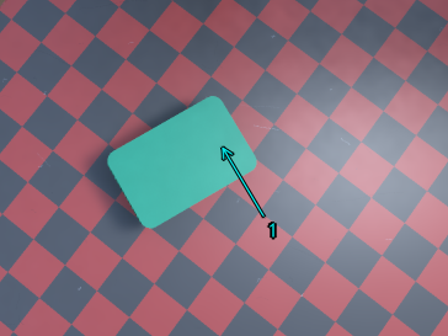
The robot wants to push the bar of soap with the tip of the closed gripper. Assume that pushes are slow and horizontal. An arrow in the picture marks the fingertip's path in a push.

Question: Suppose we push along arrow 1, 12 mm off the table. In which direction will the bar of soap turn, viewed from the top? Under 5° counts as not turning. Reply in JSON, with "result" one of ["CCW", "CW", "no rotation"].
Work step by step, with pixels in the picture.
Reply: The push goes from (263, 216) to (222, 148).
In the picture, it goes mostly up.
The center of mass is at (179, 162).
The push's line passes right of the center of mass.
Pushing up, right of the center of mass, turns it counterclockwise.
Answer: {"result": "CCW"}
